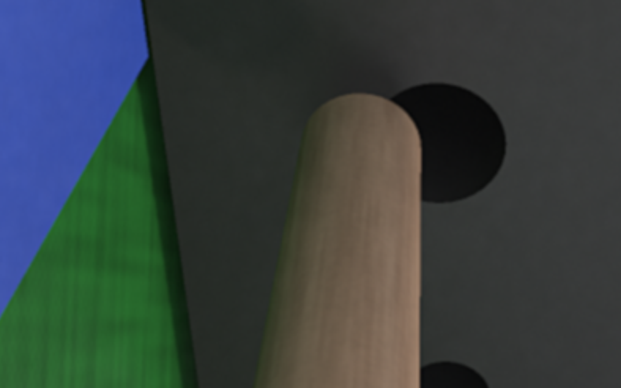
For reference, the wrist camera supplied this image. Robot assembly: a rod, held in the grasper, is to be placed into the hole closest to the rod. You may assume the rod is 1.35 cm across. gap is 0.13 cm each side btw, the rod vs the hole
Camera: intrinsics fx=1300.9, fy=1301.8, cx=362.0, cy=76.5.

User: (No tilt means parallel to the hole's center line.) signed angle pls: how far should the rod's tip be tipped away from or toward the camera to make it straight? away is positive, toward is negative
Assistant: -2°
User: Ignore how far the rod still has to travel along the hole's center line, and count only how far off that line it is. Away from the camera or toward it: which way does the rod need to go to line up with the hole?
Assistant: away
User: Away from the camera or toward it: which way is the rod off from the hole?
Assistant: toward
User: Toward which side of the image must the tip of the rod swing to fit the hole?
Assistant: Right
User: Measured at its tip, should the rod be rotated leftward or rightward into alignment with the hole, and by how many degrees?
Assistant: Rightward, 2°
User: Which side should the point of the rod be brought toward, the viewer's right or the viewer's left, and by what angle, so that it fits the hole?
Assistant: The viewer's right, 2°
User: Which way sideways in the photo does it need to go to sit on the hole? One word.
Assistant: right
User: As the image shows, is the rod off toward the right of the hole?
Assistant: No
